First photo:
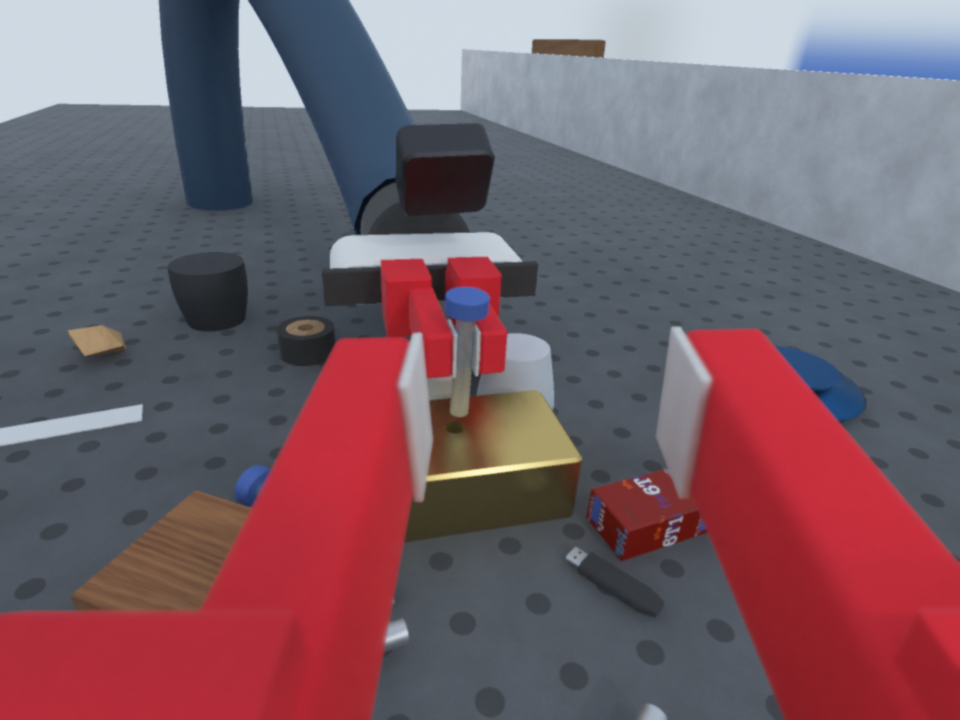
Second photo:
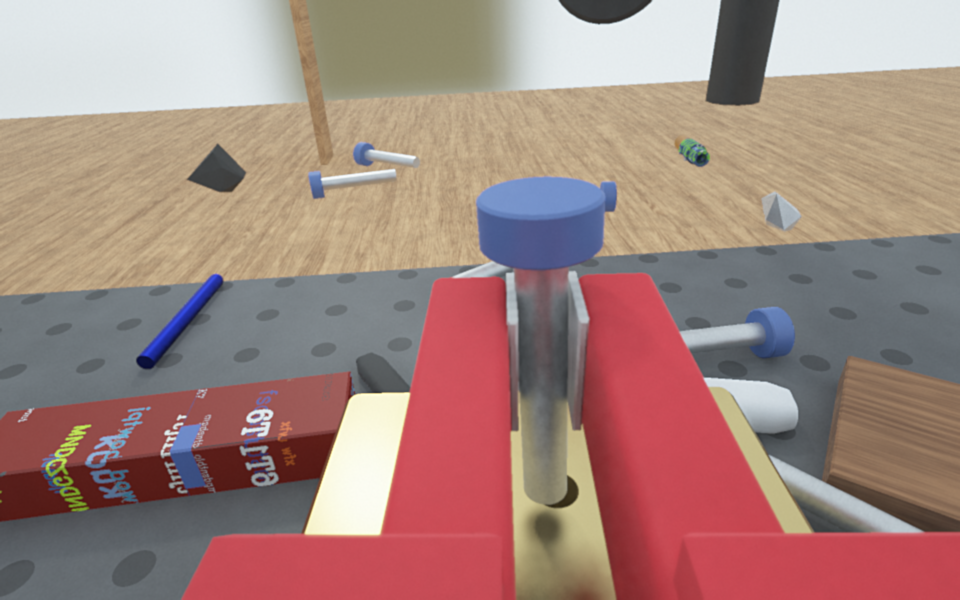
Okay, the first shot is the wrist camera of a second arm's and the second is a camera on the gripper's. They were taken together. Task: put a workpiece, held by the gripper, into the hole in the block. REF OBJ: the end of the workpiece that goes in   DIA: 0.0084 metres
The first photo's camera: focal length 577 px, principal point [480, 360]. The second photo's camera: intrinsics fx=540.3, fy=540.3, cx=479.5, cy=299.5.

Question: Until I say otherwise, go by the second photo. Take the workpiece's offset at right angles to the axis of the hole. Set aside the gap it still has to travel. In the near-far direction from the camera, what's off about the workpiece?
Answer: It's too near the camera.
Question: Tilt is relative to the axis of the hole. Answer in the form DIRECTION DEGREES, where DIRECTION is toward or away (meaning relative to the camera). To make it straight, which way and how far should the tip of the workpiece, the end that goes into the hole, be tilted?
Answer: away 2
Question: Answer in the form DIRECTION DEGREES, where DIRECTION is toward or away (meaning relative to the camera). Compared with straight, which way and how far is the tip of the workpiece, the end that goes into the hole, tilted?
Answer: toward 2
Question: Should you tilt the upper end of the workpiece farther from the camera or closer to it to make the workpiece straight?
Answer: closer
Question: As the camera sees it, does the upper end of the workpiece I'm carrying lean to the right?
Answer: No
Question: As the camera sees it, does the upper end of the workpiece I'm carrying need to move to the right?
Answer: Yes
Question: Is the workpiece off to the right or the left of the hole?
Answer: It's off to the left.
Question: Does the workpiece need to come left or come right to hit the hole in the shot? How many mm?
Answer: Right, 2.1 mm
